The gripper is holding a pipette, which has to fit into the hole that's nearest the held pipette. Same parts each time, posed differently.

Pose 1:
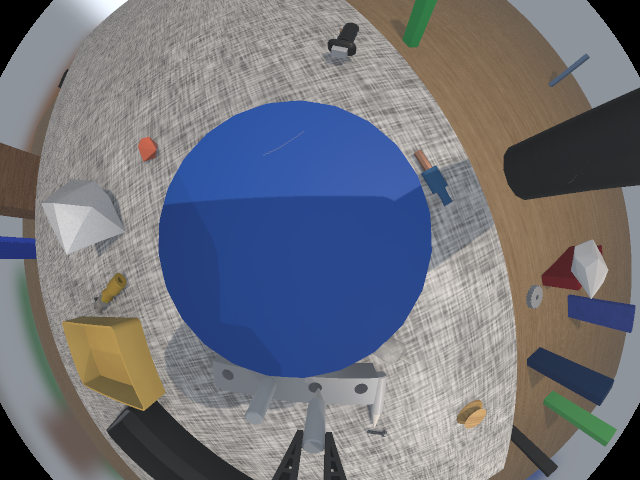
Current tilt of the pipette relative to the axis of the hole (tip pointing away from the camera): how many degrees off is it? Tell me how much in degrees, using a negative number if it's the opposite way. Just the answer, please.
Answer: +5.6
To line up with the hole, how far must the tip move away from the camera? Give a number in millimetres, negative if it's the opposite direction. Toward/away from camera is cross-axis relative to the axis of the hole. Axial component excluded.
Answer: -1.1
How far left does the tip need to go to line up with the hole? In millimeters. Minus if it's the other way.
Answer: +2.8
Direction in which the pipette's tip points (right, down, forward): [0.03, 0.14, 0.99]

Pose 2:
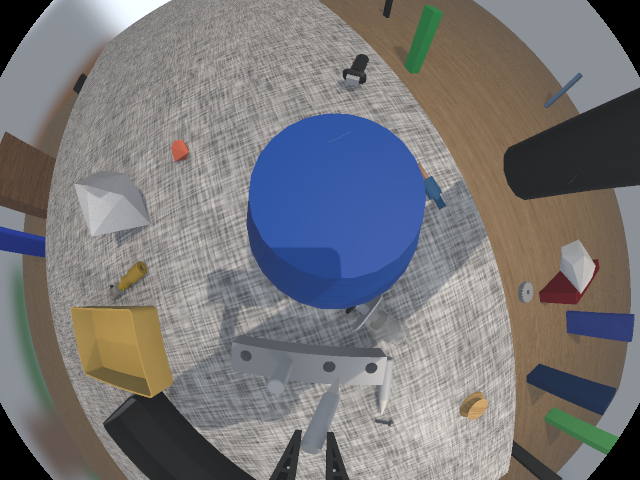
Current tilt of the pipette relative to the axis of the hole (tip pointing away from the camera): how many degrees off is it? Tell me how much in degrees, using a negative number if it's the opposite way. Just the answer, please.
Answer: -12.6
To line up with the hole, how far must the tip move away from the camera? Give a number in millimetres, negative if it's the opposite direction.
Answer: -0.6
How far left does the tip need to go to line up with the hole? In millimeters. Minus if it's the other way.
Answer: +6.9
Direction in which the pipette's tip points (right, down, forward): [0.28, -0.09, 0.95]

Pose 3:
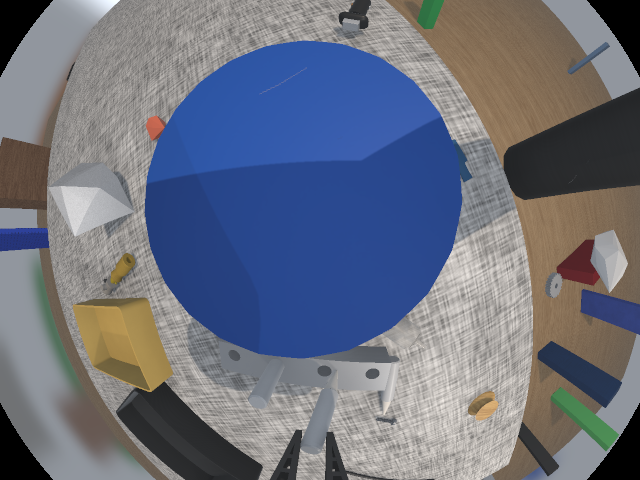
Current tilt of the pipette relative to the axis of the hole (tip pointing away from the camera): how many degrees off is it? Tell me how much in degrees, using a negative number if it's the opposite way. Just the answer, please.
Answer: -10.7
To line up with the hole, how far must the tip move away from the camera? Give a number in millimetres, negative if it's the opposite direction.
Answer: +1.4
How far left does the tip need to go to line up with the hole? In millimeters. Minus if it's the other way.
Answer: +9.4
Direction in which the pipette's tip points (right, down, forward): [0.26, -0.21, 0.94]

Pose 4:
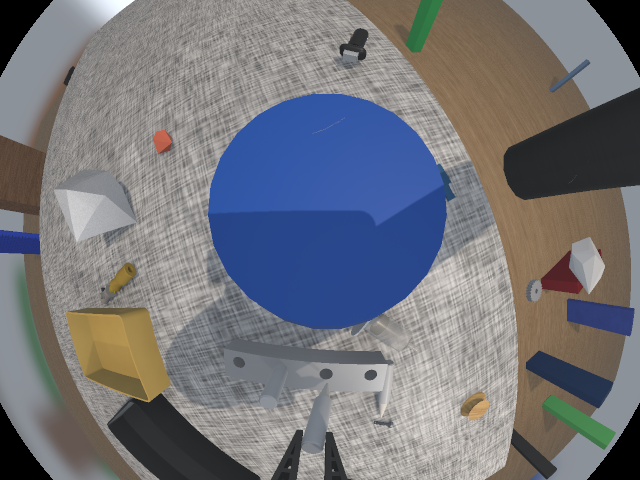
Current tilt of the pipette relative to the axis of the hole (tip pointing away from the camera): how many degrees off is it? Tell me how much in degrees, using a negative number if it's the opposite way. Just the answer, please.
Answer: -0.6
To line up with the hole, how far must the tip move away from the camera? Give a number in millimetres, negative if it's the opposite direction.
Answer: -5.0
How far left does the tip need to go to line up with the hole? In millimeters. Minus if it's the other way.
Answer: +1.0
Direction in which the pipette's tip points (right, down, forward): [0.15, 0.05, 0.99]

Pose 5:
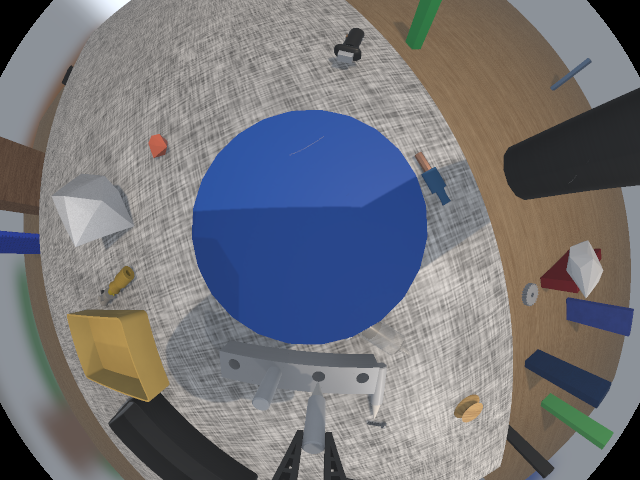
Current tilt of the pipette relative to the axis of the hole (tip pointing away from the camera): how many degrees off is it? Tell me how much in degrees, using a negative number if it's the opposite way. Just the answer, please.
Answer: 0.0
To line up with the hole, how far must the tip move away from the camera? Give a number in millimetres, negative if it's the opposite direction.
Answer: 0.0
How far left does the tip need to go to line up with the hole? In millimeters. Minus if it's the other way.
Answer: 0.0
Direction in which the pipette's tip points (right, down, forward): [0.03, 0.04, 1.00]

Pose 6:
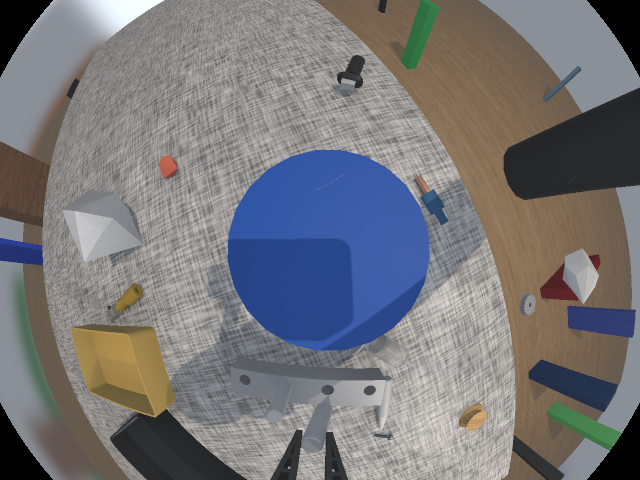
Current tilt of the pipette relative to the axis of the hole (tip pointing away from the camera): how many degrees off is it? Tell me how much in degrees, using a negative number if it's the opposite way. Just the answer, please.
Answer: +7.3
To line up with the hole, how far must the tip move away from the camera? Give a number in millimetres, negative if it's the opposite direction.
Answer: +2.3
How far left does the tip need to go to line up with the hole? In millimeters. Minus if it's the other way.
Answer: +0.4
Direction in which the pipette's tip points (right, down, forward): [0.16, 0.25, 0.95]
